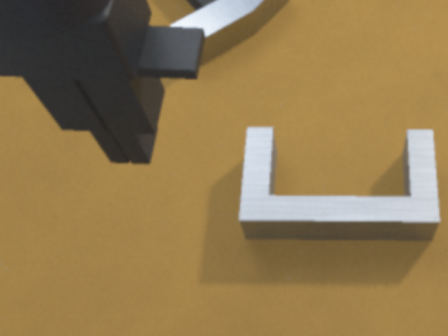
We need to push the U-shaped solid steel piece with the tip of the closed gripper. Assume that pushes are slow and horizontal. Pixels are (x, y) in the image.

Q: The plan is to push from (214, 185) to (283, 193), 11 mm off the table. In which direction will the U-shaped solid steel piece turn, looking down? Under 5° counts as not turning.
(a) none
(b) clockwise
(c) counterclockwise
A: a
